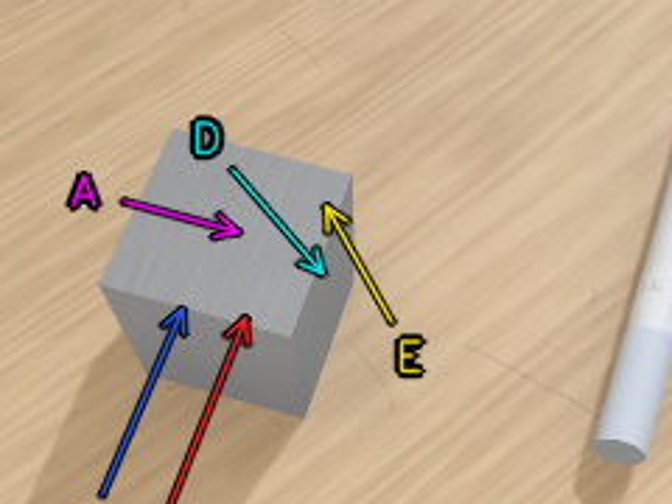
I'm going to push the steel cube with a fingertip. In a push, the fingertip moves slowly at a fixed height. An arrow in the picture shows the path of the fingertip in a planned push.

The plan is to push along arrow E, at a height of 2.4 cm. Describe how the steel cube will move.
It slides, and turns counterclockwise by about 30° (seen from above).
